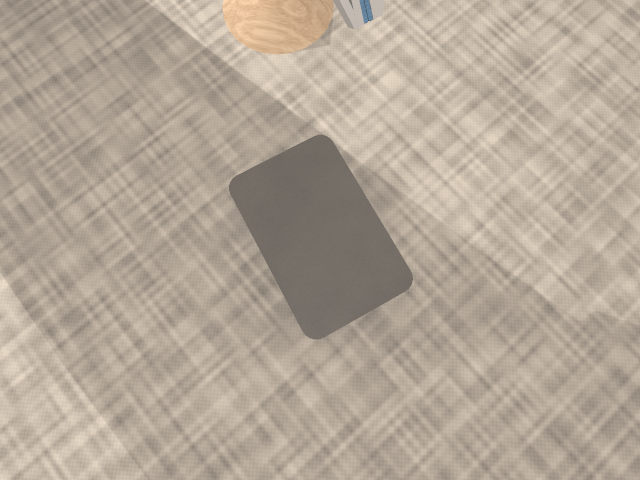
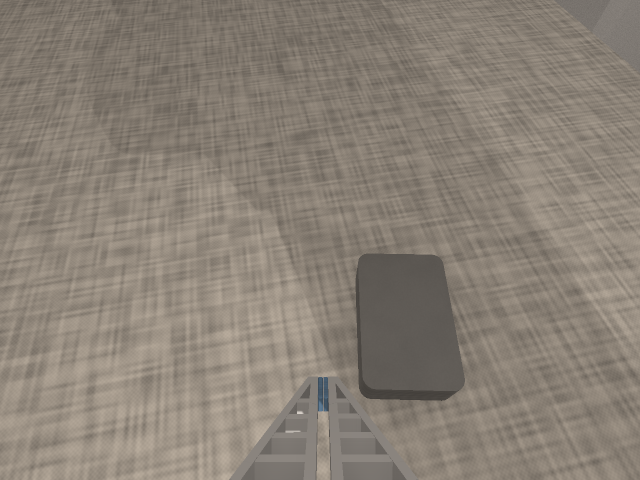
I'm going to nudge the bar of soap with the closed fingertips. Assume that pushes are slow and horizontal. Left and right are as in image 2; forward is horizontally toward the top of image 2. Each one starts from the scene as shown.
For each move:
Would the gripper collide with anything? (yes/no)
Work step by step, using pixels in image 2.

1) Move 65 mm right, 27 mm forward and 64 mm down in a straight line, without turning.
Path of the gripper's tip: (323, 383) to (437, 360)
Height above the table: 70 mm to 5 mm
After 67 mm, a finger hits the bar of soap at (416, 370).
Answer: yes

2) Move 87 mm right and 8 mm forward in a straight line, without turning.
Path of the gripper's tip: (323, 383) to (545, 361)
Height above the table: 70 mm to 70 mm
Nothing is in the way.
Answer: no

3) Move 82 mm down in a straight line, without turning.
Path of the gripper's tip: (323, 383) to (323, 418)
Height above the table: 70 mm to -12 mm
After 68 mm, a finger hits the table at (326, 418).
Answer: yes

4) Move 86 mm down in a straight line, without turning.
Path of the gripper's tip: (323, 383) to (323, 419)
Height above the table: 70 mm to -17 mm
After 68 mm, a finger hits the table at (326, 418).
Answer: yes
